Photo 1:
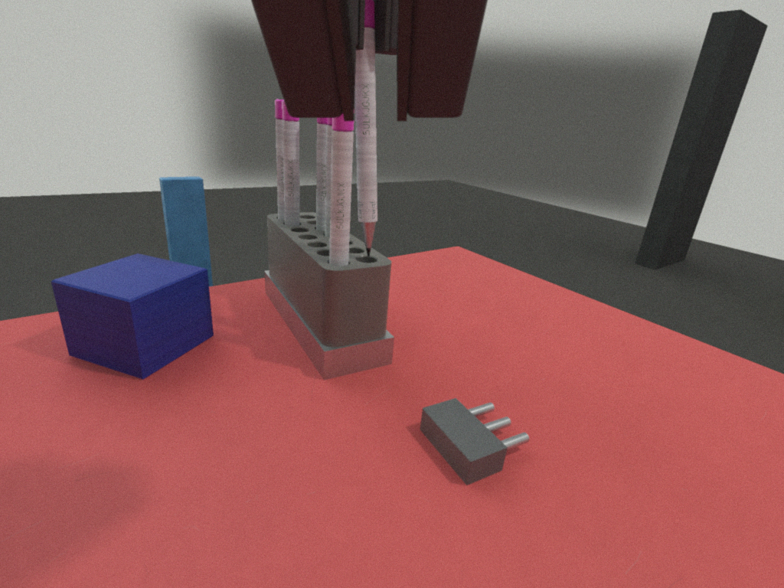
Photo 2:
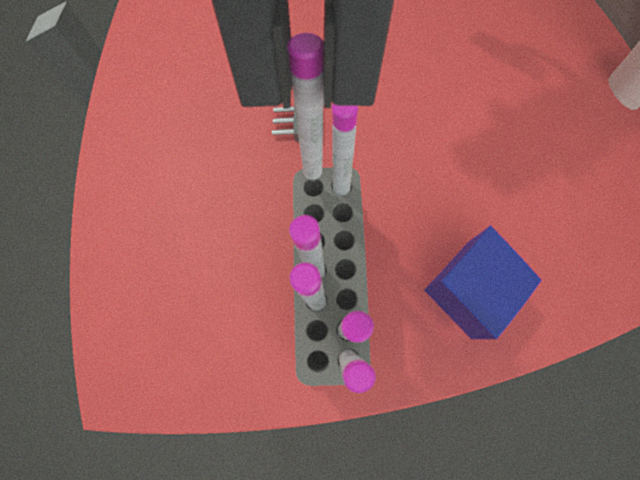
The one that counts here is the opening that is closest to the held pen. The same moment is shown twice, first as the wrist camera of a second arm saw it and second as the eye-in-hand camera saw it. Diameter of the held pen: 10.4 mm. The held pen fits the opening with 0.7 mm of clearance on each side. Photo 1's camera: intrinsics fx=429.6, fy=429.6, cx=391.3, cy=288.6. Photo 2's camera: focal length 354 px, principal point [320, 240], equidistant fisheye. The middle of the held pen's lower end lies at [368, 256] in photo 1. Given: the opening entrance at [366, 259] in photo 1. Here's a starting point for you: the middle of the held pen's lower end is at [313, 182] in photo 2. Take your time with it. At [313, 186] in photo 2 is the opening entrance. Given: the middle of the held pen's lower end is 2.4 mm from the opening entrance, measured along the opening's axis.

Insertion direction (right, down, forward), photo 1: [-0.08, 0.92, 0.38]
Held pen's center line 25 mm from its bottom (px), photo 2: [312, 166]
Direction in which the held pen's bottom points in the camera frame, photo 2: [0.00, 0.17, 0.99]
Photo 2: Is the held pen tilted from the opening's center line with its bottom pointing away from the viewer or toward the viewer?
Away
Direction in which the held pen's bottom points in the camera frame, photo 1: [0.00, 0.95, 0.32]
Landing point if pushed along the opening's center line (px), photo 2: [313, 183]
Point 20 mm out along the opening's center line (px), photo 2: [311, 172]
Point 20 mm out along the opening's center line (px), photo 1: [368, 224]
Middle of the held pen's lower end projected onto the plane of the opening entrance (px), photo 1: [368, 260]
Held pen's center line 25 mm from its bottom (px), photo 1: [367, 210]
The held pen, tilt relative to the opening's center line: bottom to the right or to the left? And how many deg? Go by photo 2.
1 degree left
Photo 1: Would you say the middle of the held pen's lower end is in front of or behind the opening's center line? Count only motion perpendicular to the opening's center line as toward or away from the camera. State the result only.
In front
